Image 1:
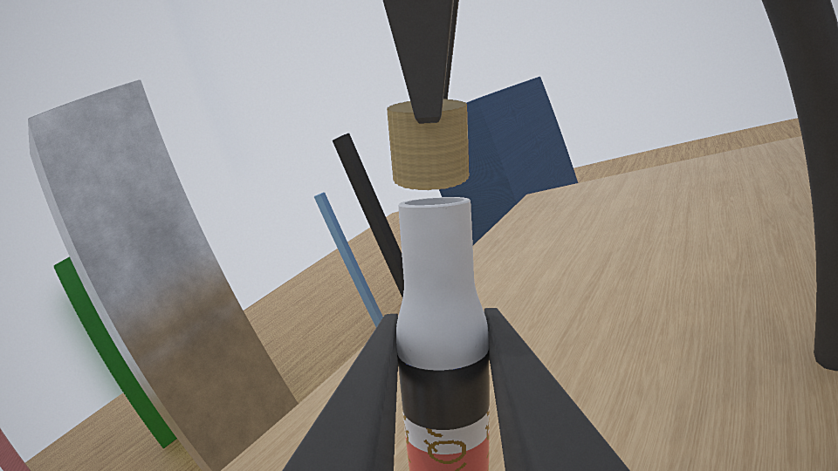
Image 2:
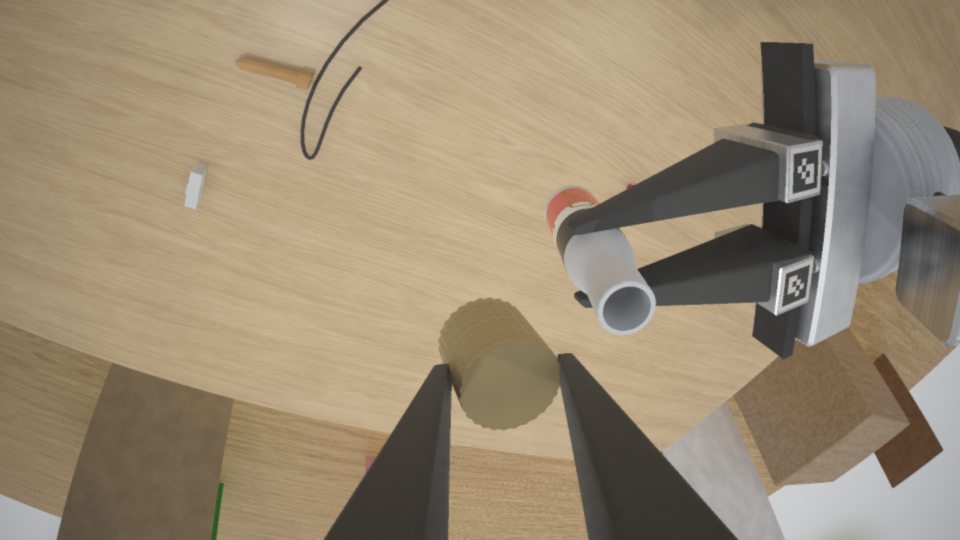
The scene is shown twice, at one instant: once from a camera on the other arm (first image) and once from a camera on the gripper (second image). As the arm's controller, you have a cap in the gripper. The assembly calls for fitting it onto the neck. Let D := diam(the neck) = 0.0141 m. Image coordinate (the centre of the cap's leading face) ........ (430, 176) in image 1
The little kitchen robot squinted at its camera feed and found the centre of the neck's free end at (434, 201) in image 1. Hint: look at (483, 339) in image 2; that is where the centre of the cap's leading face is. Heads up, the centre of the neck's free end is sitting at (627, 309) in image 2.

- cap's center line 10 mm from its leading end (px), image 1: (428, 140)
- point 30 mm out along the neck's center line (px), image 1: (423, 48)
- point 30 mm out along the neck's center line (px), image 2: (669, 389)
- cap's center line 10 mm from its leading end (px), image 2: (496, 362)
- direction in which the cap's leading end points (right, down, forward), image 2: [-0.27, -0.35, 0.90]
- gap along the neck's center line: 2.9 mm
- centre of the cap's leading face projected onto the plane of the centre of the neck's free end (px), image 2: (483, 332)
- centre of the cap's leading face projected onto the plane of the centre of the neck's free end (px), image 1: (431, 187)
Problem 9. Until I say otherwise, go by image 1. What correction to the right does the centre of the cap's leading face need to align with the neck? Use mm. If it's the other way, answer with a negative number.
+0.4
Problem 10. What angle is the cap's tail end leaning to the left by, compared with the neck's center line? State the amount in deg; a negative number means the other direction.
-1
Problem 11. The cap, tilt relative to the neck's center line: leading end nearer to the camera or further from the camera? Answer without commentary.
further
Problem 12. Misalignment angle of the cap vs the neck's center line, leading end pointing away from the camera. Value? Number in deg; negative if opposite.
+16
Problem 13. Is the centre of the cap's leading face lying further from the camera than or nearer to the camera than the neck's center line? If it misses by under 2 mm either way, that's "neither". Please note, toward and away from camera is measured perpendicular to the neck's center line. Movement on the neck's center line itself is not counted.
further
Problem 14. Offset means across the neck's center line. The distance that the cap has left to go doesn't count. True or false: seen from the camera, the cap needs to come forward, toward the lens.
True
